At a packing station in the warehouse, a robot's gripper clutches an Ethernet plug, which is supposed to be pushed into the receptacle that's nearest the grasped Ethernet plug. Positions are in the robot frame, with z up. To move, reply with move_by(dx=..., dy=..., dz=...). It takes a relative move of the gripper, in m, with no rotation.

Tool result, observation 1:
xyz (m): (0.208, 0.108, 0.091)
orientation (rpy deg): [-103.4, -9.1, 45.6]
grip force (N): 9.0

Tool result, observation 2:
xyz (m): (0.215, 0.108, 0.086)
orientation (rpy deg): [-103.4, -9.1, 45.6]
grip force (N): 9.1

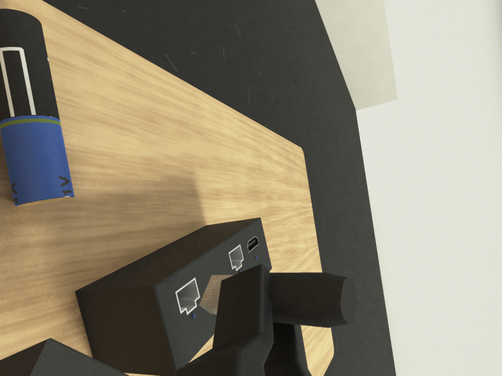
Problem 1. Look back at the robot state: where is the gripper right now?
(0.215, 0.108, 0.086)
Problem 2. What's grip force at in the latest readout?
9.1 N
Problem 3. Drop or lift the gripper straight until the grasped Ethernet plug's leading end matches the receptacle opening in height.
move_by(dx=0.000, dy=0.000, dz=-0.014)
